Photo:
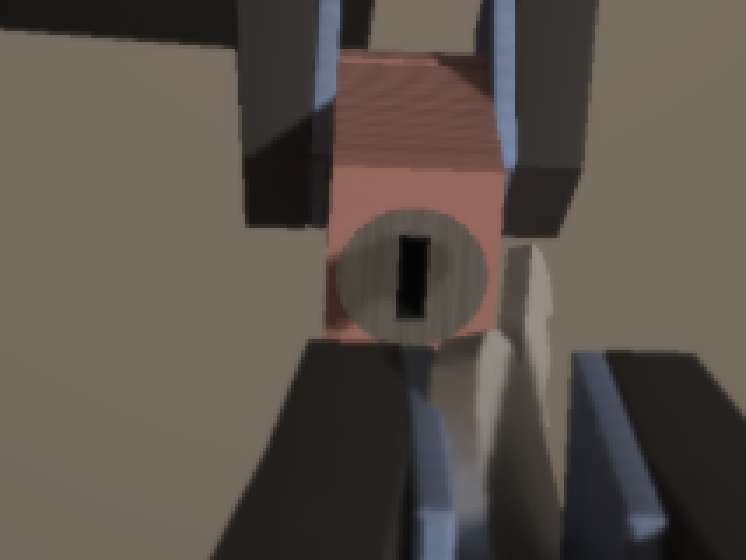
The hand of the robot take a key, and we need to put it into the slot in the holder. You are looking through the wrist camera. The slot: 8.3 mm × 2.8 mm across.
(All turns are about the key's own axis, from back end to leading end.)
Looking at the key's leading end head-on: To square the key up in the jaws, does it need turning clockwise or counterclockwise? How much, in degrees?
Counterclockwise, 19.0°
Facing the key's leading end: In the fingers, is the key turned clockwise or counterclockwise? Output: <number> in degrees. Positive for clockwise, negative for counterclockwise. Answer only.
19.0
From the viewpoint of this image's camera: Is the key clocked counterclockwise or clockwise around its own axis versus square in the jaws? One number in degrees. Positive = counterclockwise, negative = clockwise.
19.0
